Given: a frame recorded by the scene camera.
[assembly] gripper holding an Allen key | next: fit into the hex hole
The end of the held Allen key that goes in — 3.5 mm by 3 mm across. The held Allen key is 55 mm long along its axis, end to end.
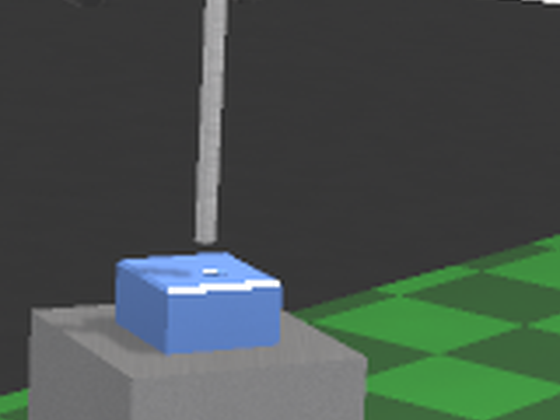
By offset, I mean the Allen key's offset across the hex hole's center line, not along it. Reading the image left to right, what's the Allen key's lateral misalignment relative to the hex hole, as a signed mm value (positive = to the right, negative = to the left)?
-1.6 mm
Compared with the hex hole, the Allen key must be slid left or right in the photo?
Right
